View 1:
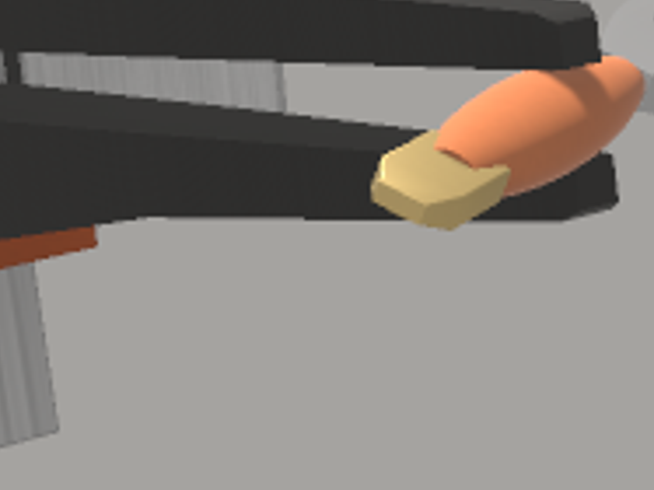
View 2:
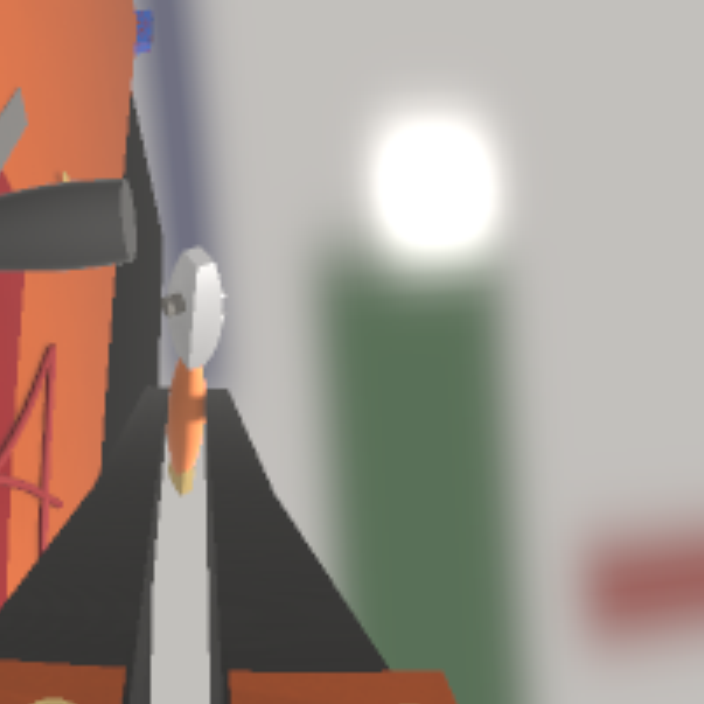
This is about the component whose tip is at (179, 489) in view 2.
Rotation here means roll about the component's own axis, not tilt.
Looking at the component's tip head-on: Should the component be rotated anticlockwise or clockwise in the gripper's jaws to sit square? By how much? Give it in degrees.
30° anticlockwise
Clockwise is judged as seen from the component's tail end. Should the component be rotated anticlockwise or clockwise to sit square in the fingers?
clockwise
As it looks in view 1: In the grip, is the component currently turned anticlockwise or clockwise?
clockwise
